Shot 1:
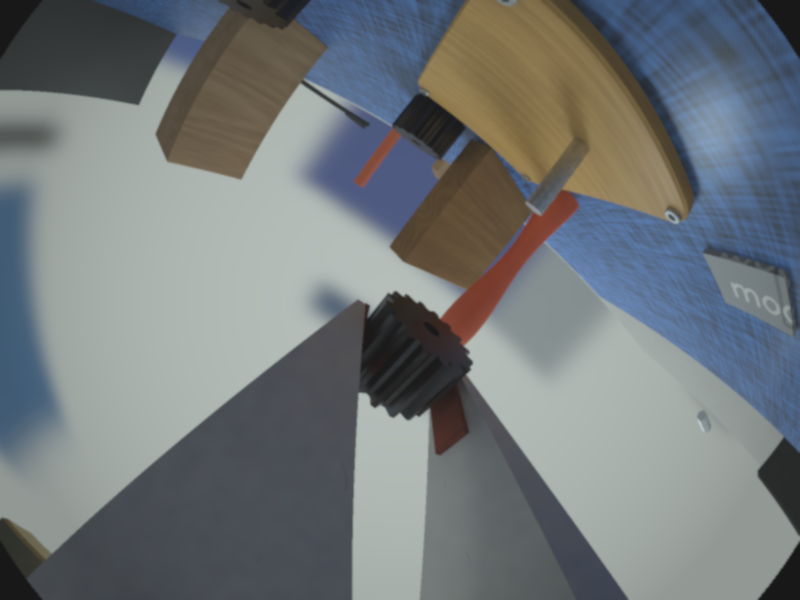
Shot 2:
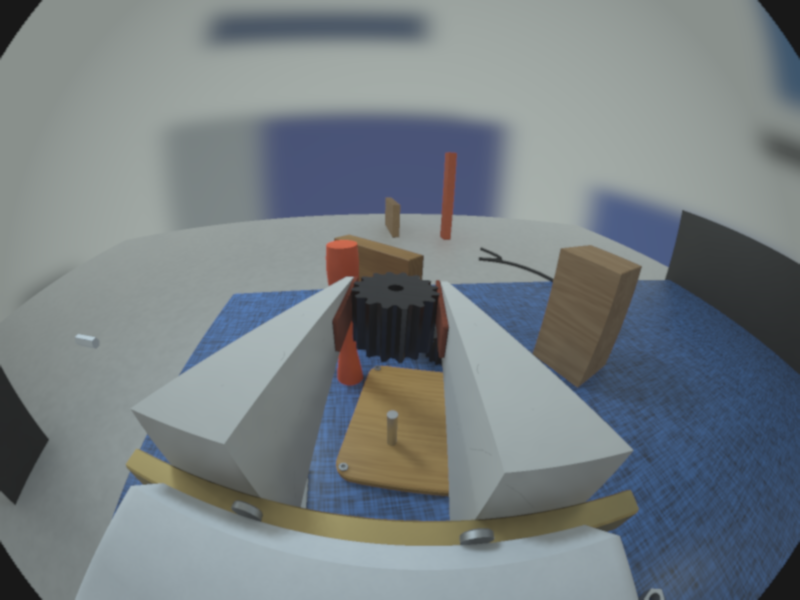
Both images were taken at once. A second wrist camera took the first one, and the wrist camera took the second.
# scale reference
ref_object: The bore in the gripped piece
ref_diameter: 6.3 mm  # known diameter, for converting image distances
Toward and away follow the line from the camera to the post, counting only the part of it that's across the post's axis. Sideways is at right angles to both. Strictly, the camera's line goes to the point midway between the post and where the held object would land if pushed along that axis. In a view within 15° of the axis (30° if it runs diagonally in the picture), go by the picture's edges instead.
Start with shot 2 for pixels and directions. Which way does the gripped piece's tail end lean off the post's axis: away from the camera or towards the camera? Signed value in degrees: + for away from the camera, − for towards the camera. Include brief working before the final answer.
Leading end at [393, 337]
20 mm back along its center line: [395, 295]
If it were straight, that would be at [394, 295]
The difference has a component of 0.0 px towards the camera
At about 1.12 px/mm, that's 0.0 / 1.12 = 0.0 mm
Its tail end leans asin(0.0 / 20) = 0° that way
=> 0
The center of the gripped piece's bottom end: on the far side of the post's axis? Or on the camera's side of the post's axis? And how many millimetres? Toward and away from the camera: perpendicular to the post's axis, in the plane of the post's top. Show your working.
Shot 2: leading end at [393, 337], post at [392, 414]
Shot 1: leading end at [431, 329], post at [533, 208]
Let g be the gap along the axis, d the offset away from shot 2's camera, and s the offset to the right in shot 2
s ≈ -0.5 mm
In shot 2 it looks 32.1 mm out along the axis: 0.65 g + 0.76 d = 32.1
In shot 1 it looks 45.0 mm out along the axis: 0.98 g + 0.2 d - 0.07 s = 45.0
Solving: g = 45.1 mm, d = 3.6 mm
=> Far side, 3.6 mm
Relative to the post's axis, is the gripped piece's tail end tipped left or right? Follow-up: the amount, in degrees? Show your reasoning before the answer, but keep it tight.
Leading end at [393, 337]
20 mm back along its center line: [395, 295]
If it were straight, that would be at [394, 295]
The difference has a component of 1.3 px right
At about 2.56 px/mm, that's 1.3 / 2.56 = 0.5 mm
Its tail end leans asin(0.5 / 20) = 1° that way, so its leading end points left
=> Right, 1°
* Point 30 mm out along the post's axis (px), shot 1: [465, 293]
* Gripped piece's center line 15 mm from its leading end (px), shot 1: [401, 361]
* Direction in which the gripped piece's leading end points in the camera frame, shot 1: [0.60, -0.73, -0.31]
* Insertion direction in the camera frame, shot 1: [0.58, -0.75, -0.32]
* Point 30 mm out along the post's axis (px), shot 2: [393, 370]
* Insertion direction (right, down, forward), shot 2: [-0.03, 0.89, 0.45]
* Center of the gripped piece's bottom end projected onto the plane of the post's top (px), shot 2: [391, 409]
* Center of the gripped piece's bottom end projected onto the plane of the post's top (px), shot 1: [530, 209]
